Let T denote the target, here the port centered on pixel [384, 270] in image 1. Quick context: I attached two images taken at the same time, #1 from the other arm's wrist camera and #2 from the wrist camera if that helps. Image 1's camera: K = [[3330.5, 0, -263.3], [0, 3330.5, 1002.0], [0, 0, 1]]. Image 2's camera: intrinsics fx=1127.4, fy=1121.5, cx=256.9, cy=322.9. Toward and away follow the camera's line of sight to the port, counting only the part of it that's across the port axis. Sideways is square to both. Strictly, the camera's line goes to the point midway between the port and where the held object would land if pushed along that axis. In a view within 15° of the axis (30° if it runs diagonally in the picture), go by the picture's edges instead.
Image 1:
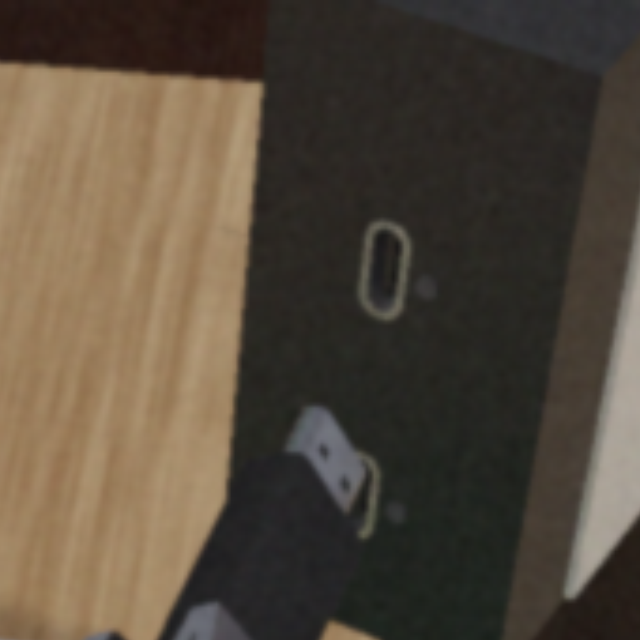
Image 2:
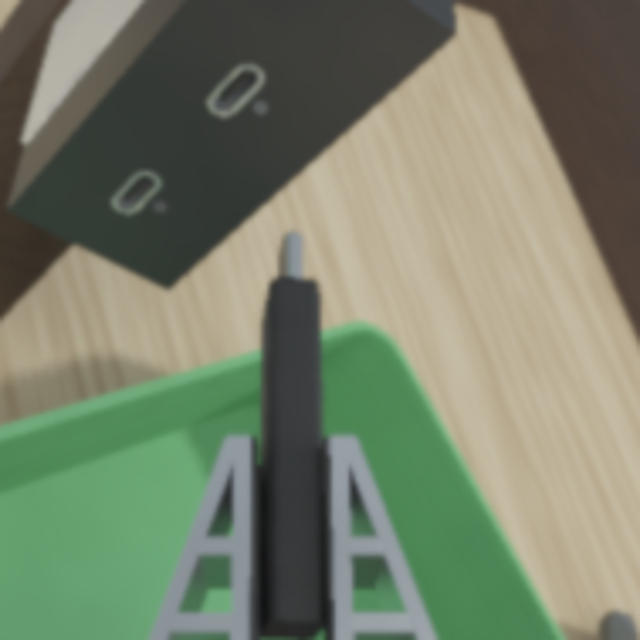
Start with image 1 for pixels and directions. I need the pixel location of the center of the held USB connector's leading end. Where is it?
[335, 441]
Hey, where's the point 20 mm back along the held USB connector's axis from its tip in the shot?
[248, 622]
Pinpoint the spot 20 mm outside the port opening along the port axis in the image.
[269, 397]
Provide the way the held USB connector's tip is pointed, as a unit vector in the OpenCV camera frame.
[0.42, -0.78, 0.47]
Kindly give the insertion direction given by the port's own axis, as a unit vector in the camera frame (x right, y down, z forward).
[0.58, -0.64, 0.51]
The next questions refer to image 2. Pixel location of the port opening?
[235, 90]
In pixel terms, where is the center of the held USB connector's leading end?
[289, 247]
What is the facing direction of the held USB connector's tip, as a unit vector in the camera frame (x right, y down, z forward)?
[0.01, -0.90, 0.44]
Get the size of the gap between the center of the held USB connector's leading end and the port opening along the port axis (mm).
24.9 mm
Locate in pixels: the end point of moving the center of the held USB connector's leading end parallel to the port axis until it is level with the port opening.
[298, 110]
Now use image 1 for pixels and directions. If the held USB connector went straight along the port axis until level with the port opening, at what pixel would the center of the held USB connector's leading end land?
[479, 277]
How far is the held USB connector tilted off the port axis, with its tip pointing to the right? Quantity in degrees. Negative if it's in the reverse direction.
-12.1
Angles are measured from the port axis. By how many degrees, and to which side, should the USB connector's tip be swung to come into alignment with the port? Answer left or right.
12.1 degrees, right
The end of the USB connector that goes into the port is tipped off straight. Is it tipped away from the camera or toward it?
toward
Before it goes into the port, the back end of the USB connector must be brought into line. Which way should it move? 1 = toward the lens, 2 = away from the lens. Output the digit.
1
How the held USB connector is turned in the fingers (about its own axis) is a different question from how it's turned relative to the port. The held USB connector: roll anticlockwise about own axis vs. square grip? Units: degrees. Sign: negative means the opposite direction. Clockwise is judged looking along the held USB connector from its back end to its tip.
-6.4
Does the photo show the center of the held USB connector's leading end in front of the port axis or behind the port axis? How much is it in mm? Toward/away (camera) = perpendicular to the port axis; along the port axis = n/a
In front, 6.3 mm
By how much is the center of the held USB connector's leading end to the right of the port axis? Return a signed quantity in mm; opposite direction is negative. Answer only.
6.4
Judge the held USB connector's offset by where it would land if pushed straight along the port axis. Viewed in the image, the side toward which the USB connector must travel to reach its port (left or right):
Left
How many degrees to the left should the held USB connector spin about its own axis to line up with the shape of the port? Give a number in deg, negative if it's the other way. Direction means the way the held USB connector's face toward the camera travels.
-31.4
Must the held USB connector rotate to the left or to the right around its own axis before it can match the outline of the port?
Right
